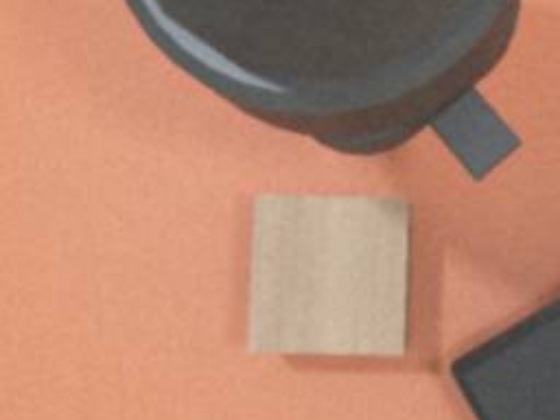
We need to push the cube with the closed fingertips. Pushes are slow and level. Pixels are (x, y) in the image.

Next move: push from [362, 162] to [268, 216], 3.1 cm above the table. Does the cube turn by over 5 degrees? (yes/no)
yes
